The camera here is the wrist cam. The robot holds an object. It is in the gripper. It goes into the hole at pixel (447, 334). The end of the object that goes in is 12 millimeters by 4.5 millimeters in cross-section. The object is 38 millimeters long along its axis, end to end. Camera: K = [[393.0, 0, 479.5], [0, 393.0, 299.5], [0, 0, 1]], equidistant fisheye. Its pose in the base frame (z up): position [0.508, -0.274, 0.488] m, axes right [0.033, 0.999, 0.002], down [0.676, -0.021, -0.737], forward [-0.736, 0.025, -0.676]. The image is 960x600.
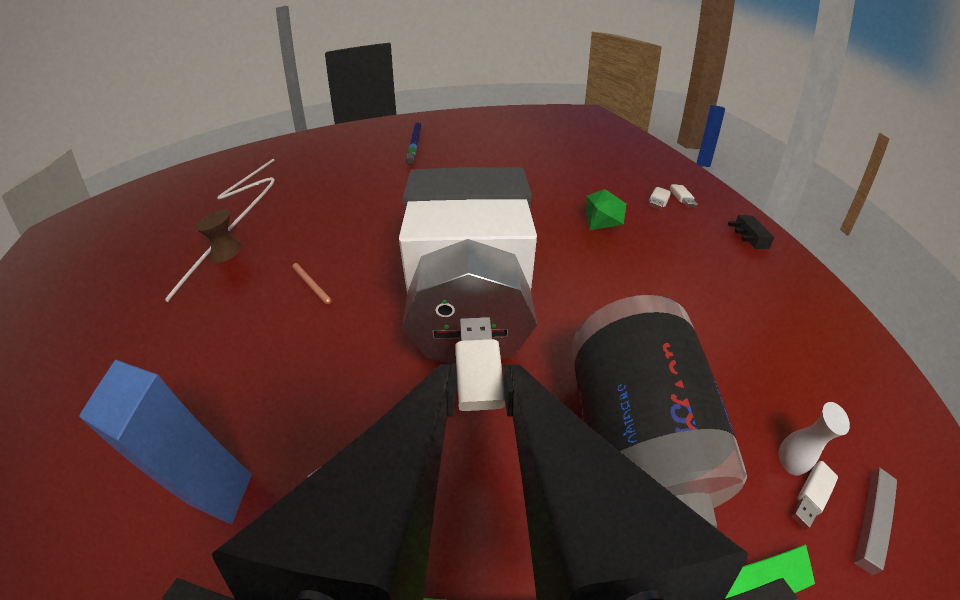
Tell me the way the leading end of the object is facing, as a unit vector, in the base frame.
[-0.99, -0.04, 0.11]
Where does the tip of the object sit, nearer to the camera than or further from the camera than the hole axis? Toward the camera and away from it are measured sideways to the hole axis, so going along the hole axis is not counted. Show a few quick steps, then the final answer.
Leading end at [475, 321], hole at [447, 334]
Gap along the axis ≈ 10.4 mm
Pushed straight in, it lands at [474, 303]
Its miss has a component of 31.0 px nearer to the camera
Scale that way ≈ 1.59 px/mm
Offset = 31.0 / 1.59 = 19.5 mm
Final answer: nearer
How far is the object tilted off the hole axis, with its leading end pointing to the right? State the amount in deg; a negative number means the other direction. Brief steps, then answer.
Leading end at [475, 321]
30 mm back along its center line: [480, 386]
If it were straight, that would be at [477, 381]
The difference has a component of 3.5 px to the right
At about 2.79 px/mm, that's 3.5 / 2.79 = 1.3 mm
Its rear end leans asin(1.3 / 30) = 2° that way, so its leading end points to the left
Final answer: -2
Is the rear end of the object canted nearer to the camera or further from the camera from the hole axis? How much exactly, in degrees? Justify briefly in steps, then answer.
If it were straight, the object would be seen about 46° from end-on
It's seen about 52° from end-on
Its rear end leans 52 - 46 = 6° further from the camera, so its leading end points nearer to the camera
Final answer: further, 6 deg
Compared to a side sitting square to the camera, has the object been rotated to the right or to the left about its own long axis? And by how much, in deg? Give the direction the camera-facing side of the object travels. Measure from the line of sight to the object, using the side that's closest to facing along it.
right, 3 deg
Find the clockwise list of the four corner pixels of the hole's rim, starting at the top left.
[433, 331], [460, 330], [460, 337], [434, 338]
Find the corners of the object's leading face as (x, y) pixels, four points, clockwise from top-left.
[460, 318], [489, 316], [489, 323], [460, 325]
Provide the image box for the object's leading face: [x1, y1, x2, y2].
[460, 316, 489, 325]
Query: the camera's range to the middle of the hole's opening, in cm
18.1 cm
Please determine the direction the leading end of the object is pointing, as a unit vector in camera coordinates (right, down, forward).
[-0.07, -0.75, 0.65]
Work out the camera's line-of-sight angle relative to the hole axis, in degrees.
48 deg
